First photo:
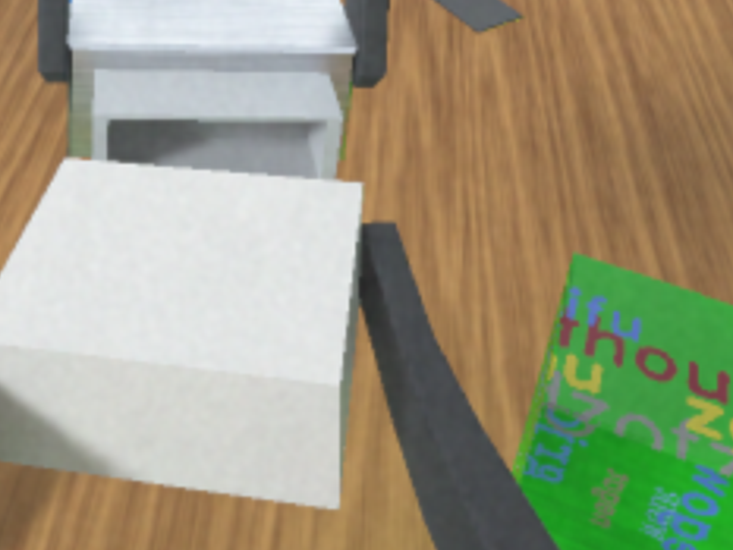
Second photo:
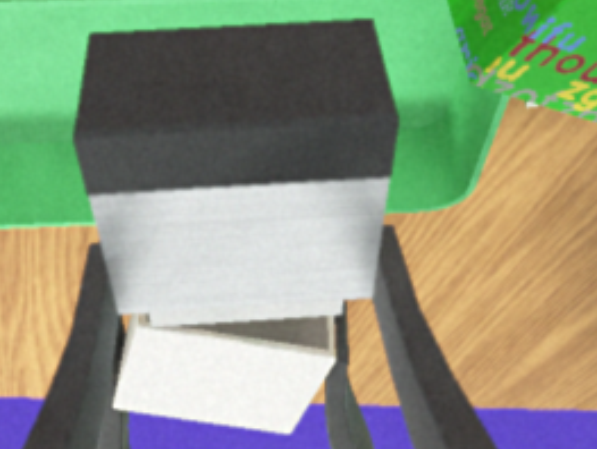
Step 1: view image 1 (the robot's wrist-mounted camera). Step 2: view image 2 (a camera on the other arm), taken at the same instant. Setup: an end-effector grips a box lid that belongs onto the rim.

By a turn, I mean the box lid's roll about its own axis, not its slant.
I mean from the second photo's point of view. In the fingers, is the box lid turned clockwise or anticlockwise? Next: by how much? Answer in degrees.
Anticlockwise, 0.3 deg
